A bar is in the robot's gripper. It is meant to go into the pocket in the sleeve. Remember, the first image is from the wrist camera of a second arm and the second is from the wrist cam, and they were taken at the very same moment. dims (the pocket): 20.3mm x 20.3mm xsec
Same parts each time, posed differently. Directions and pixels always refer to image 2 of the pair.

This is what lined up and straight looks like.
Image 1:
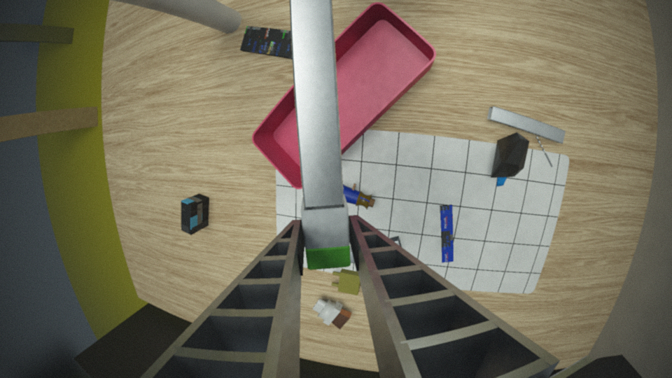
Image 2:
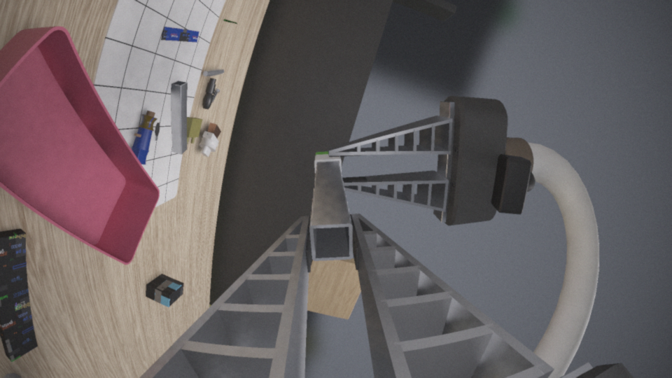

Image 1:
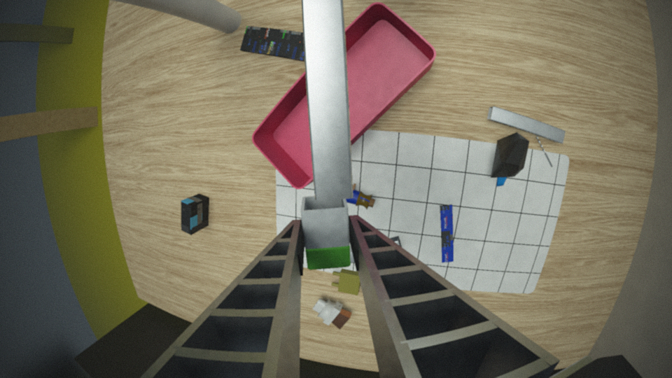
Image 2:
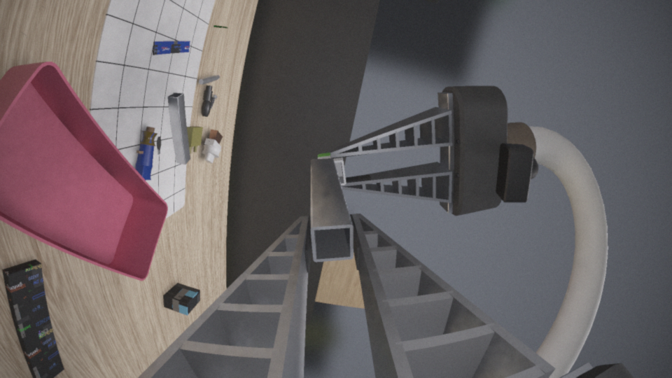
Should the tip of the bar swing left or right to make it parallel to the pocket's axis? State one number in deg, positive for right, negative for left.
2
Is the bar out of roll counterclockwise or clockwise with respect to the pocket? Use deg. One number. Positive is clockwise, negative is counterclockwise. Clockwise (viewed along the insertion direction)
5
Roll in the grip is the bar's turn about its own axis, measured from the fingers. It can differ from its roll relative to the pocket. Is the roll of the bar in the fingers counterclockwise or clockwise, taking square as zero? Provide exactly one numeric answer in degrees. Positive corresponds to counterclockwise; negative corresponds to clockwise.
0
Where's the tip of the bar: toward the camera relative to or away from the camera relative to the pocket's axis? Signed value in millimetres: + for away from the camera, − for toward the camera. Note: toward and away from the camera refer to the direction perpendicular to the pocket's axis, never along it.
-5.5
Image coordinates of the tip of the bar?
(322, 169)
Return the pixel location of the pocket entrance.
(331, 174)
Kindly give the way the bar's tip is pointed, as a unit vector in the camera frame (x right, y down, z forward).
[-0.09, -0.35, 0.93]
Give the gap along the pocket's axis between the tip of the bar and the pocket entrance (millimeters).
2.4 mm

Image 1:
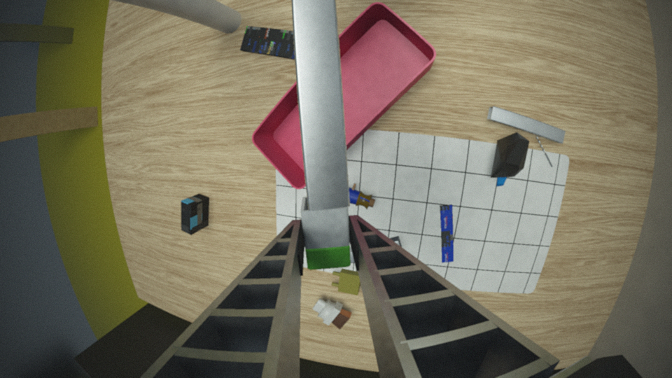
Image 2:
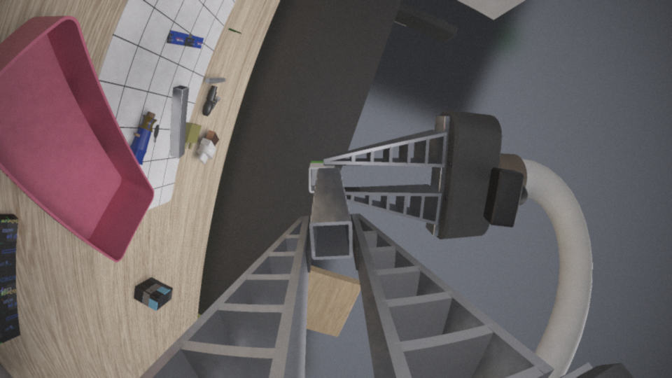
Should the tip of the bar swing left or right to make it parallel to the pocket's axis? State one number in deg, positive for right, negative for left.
0
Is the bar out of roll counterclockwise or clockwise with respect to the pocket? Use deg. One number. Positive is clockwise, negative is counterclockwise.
-3
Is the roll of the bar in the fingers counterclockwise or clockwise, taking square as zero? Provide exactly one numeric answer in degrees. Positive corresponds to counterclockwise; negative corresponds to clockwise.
0
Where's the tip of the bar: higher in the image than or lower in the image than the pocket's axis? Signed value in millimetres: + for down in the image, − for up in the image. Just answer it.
-1.8
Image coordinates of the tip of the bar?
(329, 178)
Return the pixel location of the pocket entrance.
(322, 180)
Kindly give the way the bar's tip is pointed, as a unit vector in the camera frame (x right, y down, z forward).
[-0.04, -0.27, 0.96]
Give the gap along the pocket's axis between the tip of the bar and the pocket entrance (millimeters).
2.0 mm

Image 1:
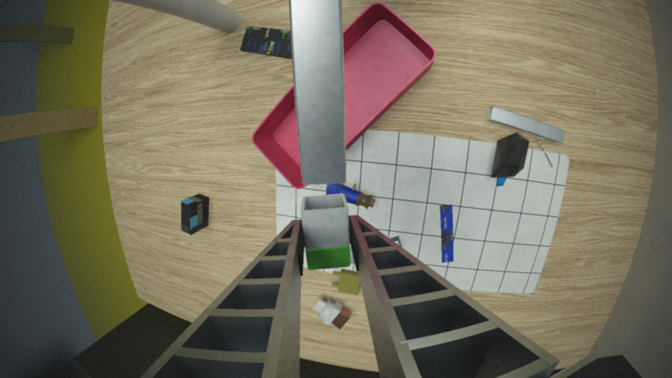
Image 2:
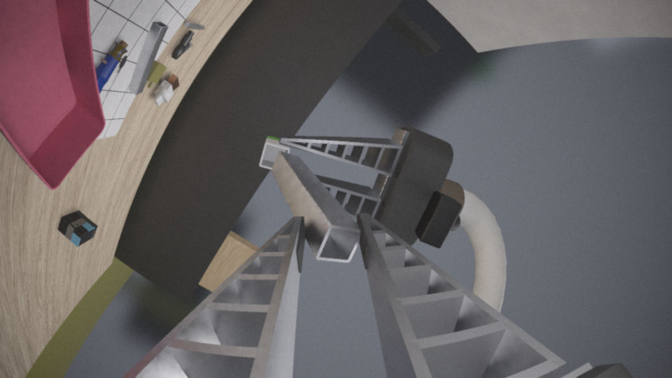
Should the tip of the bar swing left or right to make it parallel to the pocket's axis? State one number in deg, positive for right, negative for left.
11
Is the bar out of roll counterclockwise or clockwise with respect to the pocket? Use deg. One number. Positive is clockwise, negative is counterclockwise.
3
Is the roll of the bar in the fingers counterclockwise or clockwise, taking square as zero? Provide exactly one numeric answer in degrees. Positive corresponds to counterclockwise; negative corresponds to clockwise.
-26
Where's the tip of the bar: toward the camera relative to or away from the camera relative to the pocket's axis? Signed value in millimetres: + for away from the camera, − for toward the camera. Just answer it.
1.1
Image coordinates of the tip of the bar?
(285, 164)
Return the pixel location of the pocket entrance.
(274, 157)
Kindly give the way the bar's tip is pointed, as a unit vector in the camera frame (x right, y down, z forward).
[-0.38, -0.39, 0.84]
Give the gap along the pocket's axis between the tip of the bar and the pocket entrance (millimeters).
17.4 mm

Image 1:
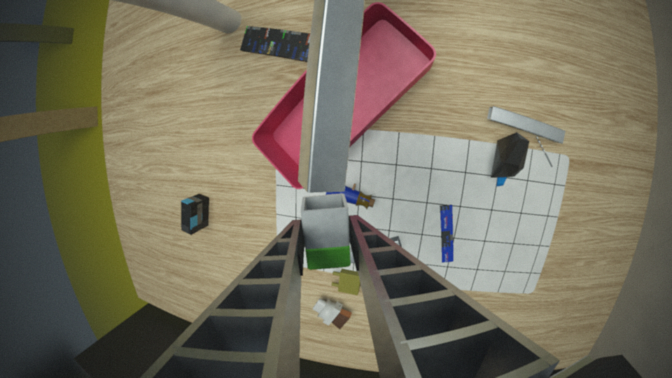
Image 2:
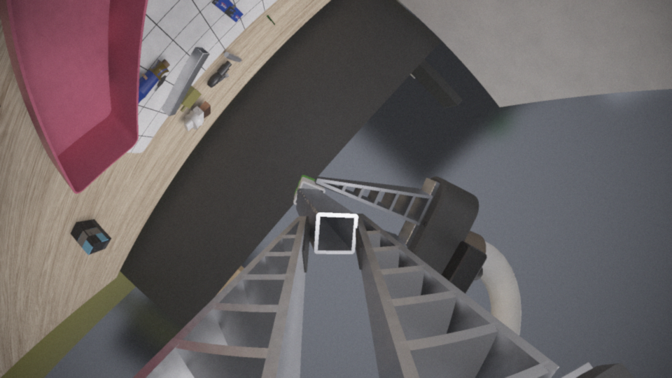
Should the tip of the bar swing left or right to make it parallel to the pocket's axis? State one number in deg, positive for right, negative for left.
5
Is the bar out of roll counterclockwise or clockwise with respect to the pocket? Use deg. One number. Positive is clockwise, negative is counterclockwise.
-18
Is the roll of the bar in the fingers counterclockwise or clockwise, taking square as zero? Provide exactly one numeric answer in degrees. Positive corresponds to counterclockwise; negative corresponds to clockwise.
-7
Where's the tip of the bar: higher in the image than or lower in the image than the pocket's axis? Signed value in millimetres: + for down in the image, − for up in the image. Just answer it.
0.3
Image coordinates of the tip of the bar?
(307, 199)
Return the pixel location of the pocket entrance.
(309, 196)
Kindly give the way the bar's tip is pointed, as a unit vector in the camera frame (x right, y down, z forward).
[-0.21, -0.09, 0.97]
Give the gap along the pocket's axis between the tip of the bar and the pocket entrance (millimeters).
8.6 mm

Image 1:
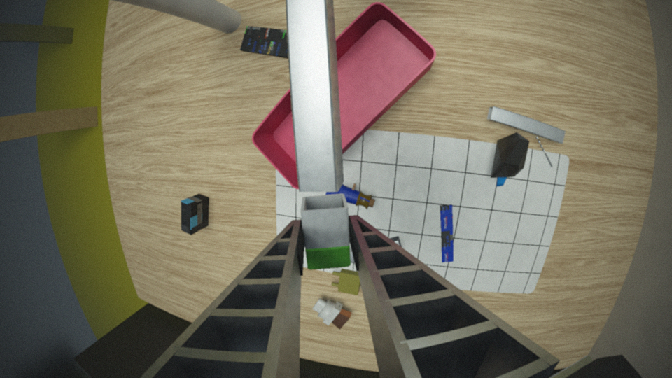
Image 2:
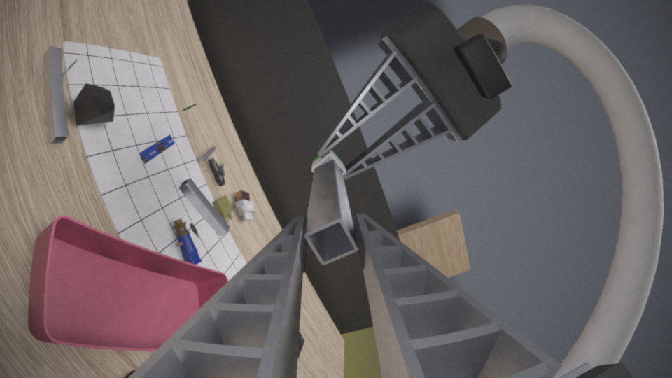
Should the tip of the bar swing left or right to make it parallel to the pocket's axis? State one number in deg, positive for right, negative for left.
0
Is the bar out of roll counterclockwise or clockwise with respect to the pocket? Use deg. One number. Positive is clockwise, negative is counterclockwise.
14
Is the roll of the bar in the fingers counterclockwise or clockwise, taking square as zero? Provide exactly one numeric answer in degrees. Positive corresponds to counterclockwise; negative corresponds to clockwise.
24
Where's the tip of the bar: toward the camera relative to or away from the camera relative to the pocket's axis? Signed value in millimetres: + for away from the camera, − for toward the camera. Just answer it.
0.0
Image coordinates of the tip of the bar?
(328, 173)
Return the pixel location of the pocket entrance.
(328, 170)
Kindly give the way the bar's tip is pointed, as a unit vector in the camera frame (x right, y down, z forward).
[-0.04, -0.32, 0.95]
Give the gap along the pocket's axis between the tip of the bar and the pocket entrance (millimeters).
8.9 mm
